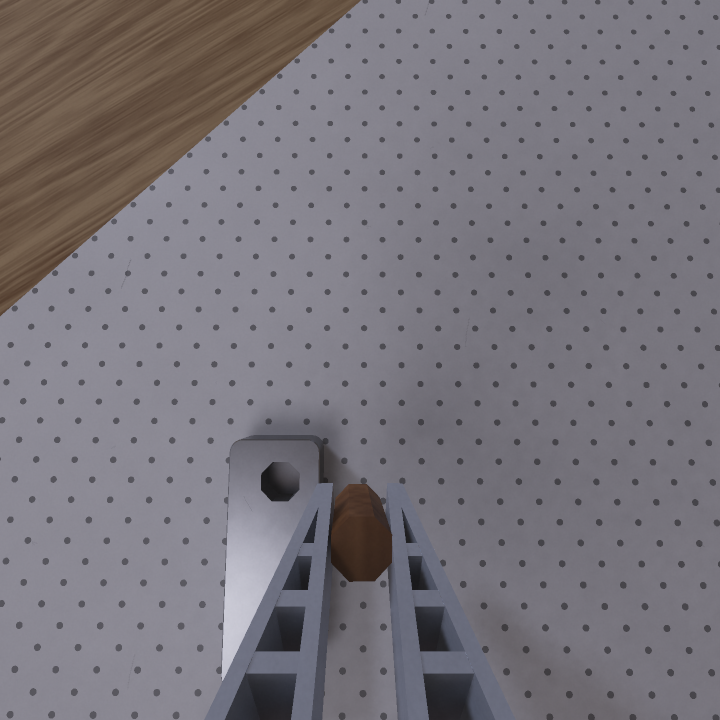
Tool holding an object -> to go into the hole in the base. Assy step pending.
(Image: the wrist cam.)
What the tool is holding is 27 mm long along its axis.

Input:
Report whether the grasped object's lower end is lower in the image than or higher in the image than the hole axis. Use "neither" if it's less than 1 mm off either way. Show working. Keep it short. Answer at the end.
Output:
Tip at (357, 507), hole at (280, 481)
Gap along the axis ≈ 15.8 mm
Pushed straight in, it lands at (358, 491)
Its miss has a component of 10.0 px toward the bottom of the picture
Scale that way ≈ 3.32 px/mm
Offset = 10.0 / 3.32 = 3.0 mm
Final answer: lower

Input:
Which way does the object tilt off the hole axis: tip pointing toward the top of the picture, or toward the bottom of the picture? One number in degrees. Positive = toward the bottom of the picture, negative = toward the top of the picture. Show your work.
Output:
Tip at (357, 507)
20 mm back along its center line: (360, 535)
If it were straight, that would be at (357, 535)
The difference has a component of 0.4 px toward the top of the picture
At about 4.98 px/mm, that's 0.4 / 4.98 = 0.1 mm
Its back end leans asin(0.1 / 20) = 0° that way
Final answer: 0

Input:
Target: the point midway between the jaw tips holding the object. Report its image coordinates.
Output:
(360, 506)

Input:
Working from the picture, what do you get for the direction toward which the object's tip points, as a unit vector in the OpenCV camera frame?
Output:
[-0.04, 0.11, 0.99]

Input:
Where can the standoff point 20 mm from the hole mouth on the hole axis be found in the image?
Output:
(262, 499)
